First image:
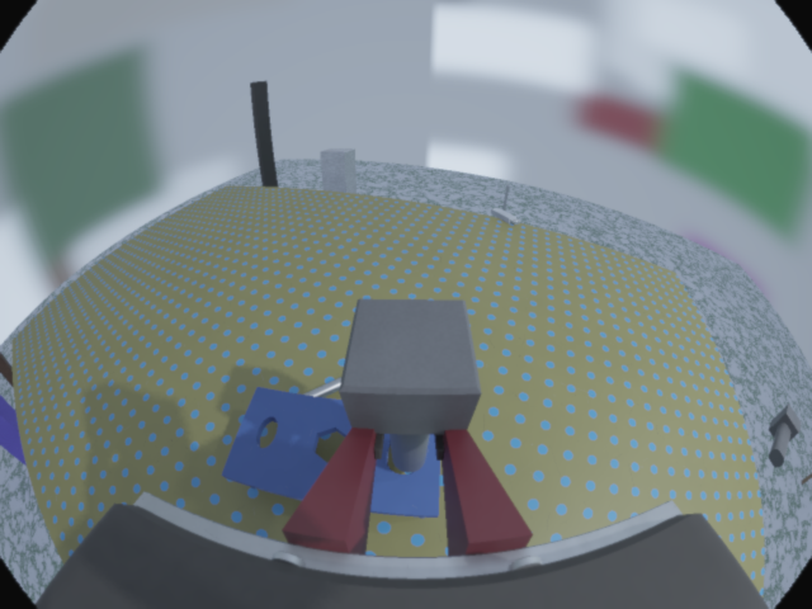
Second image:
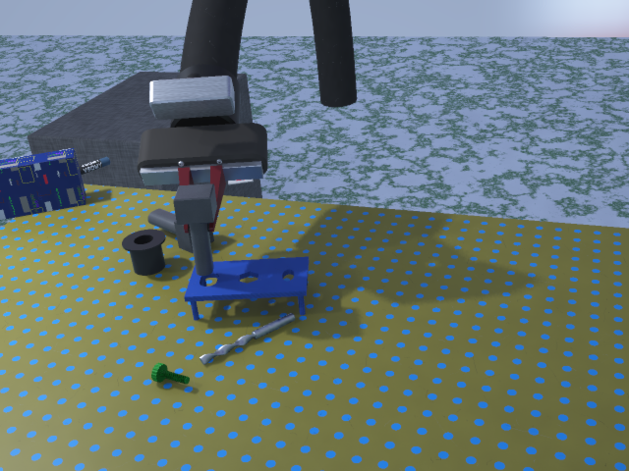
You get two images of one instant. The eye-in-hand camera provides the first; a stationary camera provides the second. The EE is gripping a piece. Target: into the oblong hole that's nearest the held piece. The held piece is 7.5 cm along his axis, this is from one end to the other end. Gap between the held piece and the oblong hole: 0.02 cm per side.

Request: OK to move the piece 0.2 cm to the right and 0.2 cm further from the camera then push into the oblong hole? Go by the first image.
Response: Not yet. That move goes the wrong way. Turn the piece 3° clockwise, as seen from its top. Move the piece 0.2 cm to the left and 0.2 cm further from the camera. Then push it straight in.
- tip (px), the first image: (409, 450)
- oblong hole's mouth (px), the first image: (403, 453)
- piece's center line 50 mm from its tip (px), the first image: (410, 392)
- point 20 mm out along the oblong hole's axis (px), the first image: (404, 435)
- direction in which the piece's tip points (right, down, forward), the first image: [0.00, 0.75, 0.66]
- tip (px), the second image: (205, 269)
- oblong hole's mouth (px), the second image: (209, 279)
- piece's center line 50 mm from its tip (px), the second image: (197, 218)
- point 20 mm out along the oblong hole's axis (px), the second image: (205, 259)
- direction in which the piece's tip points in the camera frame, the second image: [0.06, 0.89, 0.45]
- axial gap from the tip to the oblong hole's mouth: 0.9 cm
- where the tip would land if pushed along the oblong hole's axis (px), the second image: (206, 278)
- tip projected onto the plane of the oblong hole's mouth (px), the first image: (408, 457)
